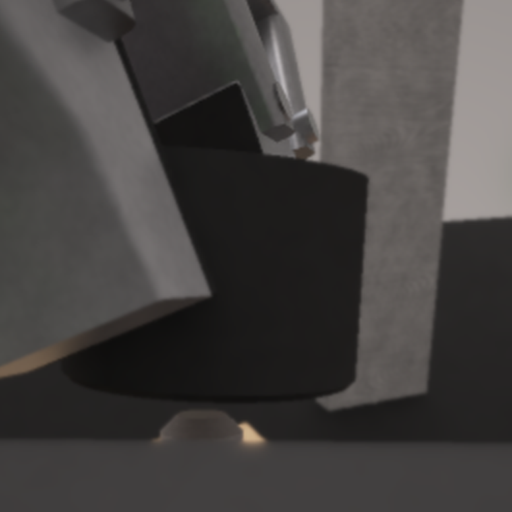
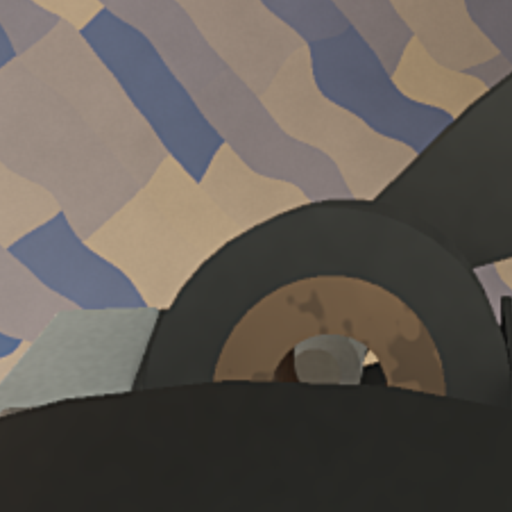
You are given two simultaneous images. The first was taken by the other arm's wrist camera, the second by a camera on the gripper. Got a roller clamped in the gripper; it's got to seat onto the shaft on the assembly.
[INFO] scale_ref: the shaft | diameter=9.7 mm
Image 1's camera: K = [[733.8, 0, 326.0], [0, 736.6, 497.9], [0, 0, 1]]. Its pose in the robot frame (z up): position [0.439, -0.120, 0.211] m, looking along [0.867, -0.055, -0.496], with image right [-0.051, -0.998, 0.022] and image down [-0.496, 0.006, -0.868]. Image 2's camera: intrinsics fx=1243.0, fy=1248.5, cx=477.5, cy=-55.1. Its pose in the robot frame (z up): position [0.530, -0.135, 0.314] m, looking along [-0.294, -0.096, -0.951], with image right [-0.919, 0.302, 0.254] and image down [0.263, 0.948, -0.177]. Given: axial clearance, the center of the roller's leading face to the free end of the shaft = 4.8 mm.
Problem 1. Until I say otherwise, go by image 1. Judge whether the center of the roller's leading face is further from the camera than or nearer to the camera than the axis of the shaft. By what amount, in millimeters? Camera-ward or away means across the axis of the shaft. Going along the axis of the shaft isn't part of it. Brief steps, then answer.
Image 1: leading end at [213, 378], shaft at [201, 414]
Image 2: leading end at [344, 355], shaft at [313, 376]
Let g be the gap along the axis, d the offset away from image 1's camera, and s the offset to the right in image 1
s ≈ 1.5 mm
In image 1 it looks 3.9 mm out along the axis: 0.98 g + 0.18 d = 3.9
In image 2 it looks 2.1 mm across the axis (right is positive): -0.72 d - 0.7 s = 2.1
Solving: g = 4.8 mm, d = -4.4 mm
Answer: 4.4 mm nearer
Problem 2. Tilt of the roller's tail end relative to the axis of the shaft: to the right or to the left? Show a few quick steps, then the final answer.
Leading end at [213, 378]
20 mm back along its center line: [214, 180]
If it were straight, that would be at [206, 180]
The difference has a component of 7.9 px to the right
At about 9.92 px/mm, that's 7.9 / 9.92 = 0.8 mm
Its tail end leans asin(0.8 / 20) = 2° that way, so its leading end points to the left
Answer: Right
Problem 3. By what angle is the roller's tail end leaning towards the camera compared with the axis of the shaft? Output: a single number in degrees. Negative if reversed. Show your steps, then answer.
If it were straight, the roller would be seen about 82° from end-on
It's seen about 81° from end-on
Its tail end leans 82 - 81 = 1° nearer to the camera, so its leading end points further from the camera
Answer: 1
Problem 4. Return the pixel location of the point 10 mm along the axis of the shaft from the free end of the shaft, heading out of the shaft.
[197, 326]
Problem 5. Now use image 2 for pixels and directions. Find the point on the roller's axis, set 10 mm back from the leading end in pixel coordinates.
[337, 373]
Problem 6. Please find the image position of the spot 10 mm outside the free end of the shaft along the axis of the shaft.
[304, 400]
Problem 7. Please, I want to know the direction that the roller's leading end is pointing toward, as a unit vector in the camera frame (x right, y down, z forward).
[-0.04, 0.16, 0.99]
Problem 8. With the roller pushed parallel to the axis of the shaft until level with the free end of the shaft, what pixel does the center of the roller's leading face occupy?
[347, 345]
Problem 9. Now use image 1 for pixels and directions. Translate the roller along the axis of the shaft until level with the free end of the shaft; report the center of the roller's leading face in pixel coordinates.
[214, 421]
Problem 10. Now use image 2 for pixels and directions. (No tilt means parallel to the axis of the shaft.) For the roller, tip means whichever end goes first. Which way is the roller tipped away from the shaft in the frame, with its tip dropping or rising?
dropping
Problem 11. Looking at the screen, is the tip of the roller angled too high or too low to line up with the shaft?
Too low
